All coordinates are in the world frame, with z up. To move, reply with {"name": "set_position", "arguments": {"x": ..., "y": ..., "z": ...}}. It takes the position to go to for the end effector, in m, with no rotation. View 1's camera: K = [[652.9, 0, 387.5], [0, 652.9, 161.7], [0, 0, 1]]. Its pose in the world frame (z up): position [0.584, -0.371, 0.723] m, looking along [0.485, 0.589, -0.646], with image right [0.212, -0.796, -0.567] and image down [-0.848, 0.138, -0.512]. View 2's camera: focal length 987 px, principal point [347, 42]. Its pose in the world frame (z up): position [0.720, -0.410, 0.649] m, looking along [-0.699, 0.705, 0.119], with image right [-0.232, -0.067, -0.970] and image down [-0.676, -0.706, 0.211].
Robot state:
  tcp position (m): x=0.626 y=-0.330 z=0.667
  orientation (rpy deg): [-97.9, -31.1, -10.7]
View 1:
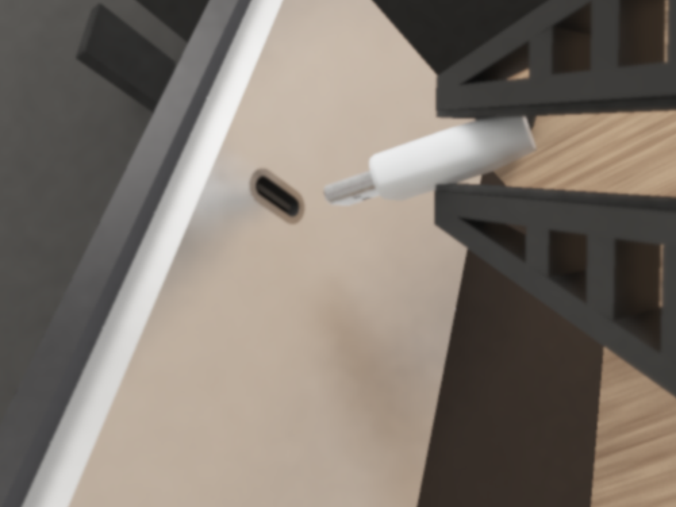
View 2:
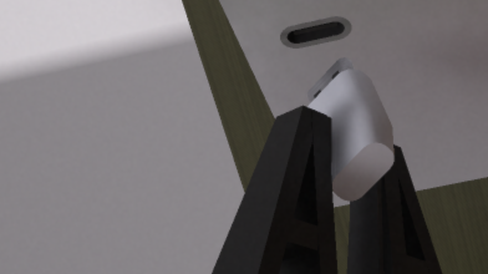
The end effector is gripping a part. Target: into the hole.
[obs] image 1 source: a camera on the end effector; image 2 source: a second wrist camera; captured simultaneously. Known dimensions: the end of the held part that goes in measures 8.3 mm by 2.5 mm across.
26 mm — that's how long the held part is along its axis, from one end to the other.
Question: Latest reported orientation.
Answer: [-97.9, -31.1, -10.7]
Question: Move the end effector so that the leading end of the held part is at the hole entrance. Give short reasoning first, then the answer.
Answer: Now at x=0.626 y=-0.330 z=0.667
Move by x=0.000 y=0.010 z=0.001
x: 0.626 + 0.000 = 0.626
y: -0.330 + 0.010 = -0.320
z: 0.667 + 0.001 = 0.668
Answer: {"name": "set_position", "arguments": {"x": 0.626, "y": -0.320, "z": 0.668}}
